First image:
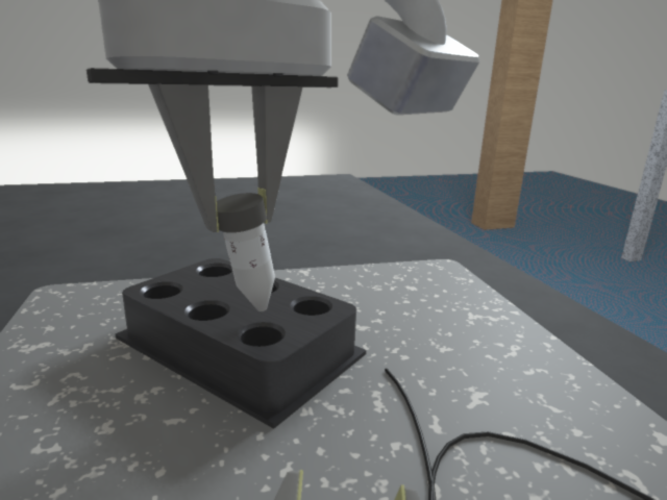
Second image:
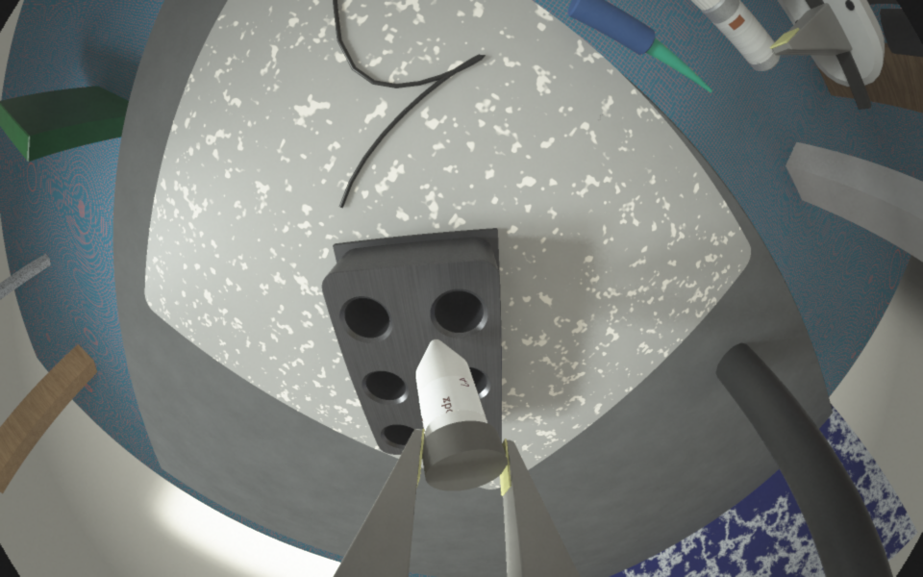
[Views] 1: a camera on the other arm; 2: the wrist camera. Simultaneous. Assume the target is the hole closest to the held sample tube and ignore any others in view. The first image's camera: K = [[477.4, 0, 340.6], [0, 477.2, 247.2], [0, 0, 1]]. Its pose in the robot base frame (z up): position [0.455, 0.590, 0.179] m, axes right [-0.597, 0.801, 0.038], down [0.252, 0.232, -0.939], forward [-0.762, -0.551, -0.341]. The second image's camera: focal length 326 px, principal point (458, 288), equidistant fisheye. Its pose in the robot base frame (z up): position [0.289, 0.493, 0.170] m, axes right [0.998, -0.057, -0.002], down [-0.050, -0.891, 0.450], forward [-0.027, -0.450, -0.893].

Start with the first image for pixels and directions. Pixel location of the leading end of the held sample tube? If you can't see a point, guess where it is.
(262, 308)
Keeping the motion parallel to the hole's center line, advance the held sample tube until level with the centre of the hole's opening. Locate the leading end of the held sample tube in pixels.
(262, 320)
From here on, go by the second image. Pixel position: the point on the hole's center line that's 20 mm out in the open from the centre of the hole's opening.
(459, 339)
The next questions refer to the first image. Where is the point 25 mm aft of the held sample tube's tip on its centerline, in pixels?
(254, 273)
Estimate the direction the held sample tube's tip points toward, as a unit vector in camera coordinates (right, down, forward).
[0.12, 0.88, 0.46]
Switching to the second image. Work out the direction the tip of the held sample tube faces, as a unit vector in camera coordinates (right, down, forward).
[-0.20, -0.47, 0.86]
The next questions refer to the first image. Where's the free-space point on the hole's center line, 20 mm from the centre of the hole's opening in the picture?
(260, 302)
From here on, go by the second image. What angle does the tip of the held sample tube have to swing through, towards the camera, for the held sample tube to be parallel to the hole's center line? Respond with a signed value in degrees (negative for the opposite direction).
-1.3
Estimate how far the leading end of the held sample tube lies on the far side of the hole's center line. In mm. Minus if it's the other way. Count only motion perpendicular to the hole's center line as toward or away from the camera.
12
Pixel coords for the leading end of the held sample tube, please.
(435, 344)
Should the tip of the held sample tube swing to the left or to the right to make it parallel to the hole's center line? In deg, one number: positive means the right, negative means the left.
11.5
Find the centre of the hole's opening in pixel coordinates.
(459, 314)
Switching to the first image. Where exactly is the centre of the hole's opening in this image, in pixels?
(261, 333)
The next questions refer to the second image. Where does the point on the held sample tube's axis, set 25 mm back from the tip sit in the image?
(444, 380)
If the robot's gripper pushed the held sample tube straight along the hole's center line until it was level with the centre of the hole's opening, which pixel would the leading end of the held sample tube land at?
(436, 334)
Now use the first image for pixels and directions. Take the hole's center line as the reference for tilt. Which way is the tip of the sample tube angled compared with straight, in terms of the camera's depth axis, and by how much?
Away from the camera, 6.0°
